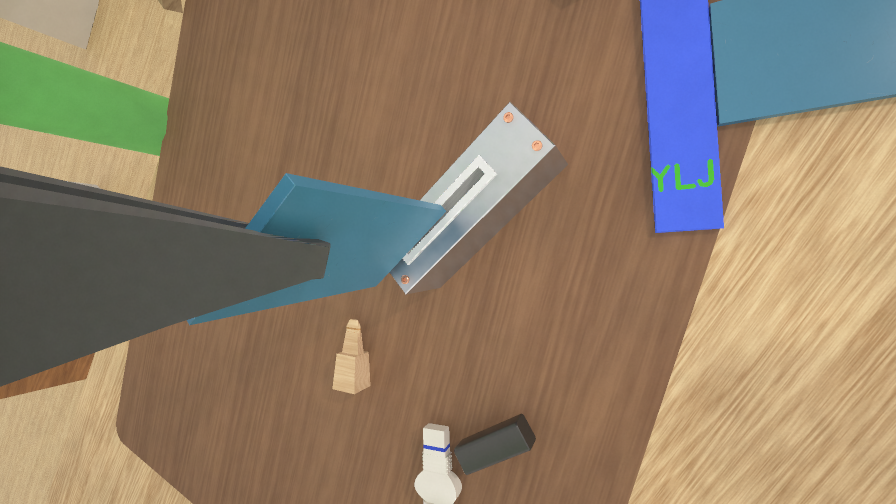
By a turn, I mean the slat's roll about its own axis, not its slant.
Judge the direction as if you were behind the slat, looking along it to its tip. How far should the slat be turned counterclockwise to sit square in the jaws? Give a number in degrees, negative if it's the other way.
31.6
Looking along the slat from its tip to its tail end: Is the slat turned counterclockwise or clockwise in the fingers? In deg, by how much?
counterclockwise, 31.6°
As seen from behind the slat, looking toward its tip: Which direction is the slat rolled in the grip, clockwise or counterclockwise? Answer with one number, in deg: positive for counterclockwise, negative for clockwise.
-31.6
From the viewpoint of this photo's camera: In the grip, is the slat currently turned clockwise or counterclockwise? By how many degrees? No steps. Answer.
clockwise, 31.6°
